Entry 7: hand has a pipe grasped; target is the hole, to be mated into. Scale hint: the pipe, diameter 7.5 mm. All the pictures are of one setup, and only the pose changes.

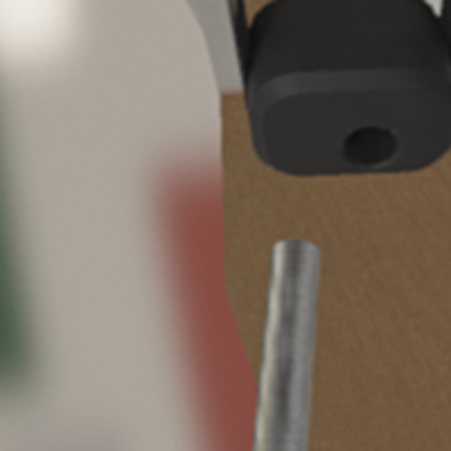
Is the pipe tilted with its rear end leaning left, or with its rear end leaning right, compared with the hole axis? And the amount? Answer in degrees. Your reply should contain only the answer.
left, 5°
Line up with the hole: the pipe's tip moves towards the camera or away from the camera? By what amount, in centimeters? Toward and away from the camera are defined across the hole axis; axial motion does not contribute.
towards, 0.24 cm
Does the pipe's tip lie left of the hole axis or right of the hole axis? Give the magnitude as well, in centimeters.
left, 1.32 cm

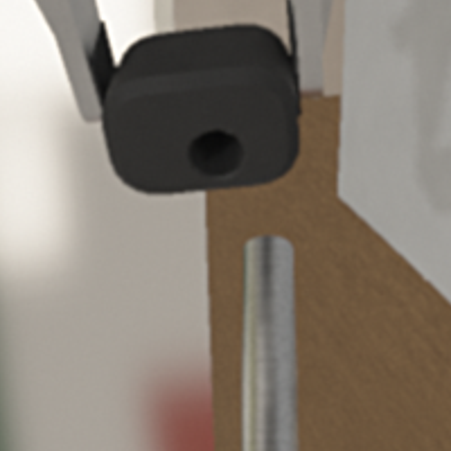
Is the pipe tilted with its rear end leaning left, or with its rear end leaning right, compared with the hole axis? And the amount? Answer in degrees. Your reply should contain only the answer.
left, 1°
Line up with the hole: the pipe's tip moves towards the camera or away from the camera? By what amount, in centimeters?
towards, 0.34 cm
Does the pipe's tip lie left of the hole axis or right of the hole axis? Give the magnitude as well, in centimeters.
right, 0.83 cm

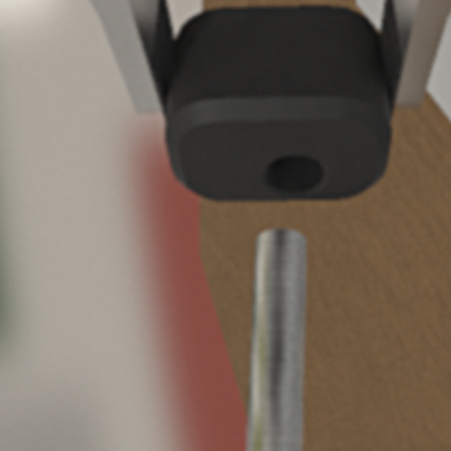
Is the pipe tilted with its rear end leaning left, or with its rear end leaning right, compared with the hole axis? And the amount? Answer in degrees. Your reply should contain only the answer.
left, 2°
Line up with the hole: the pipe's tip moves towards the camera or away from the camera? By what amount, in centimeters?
towards, 0.14 cm
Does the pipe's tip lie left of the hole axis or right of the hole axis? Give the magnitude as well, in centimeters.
left, 0.22 cm
